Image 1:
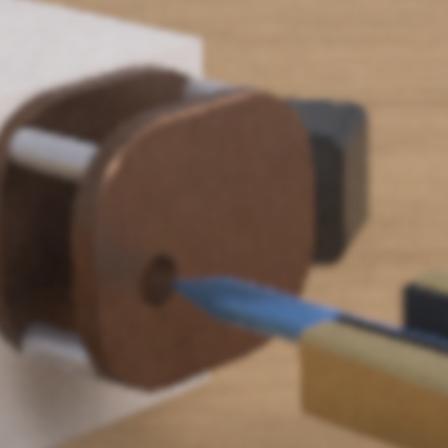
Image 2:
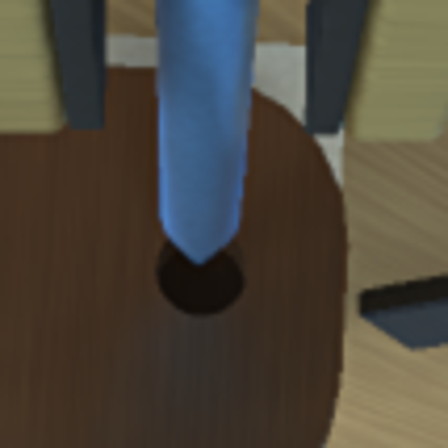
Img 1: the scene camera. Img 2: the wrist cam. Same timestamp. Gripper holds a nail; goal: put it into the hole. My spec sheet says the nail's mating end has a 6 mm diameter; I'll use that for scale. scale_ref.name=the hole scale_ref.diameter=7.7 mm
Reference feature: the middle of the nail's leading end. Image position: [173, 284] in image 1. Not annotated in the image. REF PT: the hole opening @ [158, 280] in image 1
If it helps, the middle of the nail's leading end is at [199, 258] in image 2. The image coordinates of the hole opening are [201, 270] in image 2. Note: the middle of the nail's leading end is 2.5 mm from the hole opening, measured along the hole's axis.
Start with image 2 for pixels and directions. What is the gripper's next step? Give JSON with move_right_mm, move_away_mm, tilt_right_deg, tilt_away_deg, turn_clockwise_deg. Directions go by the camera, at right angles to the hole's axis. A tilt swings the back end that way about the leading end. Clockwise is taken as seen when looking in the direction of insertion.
{"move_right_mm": 0.2, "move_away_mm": 0.0, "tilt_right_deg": 0, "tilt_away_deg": 0, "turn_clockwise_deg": 0}
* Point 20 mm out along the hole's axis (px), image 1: [268, 313]
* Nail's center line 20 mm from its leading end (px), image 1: [283, 317]
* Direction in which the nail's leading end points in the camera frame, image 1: [-0.80, -0.27, 0.53]
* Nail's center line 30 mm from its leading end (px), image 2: [205, 73]
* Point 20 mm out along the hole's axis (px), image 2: [205, 163]
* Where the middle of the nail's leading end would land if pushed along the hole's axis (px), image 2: [199, 270]
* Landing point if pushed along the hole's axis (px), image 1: [160, 280]
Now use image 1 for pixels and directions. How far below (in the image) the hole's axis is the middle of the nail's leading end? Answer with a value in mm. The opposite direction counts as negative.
-0.1
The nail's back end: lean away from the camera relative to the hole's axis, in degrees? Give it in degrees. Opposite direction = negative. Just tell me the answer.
0
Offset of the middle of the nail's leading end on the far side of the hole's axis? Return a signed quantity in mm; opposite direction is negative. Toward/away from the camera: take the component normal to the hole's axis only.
+0.2
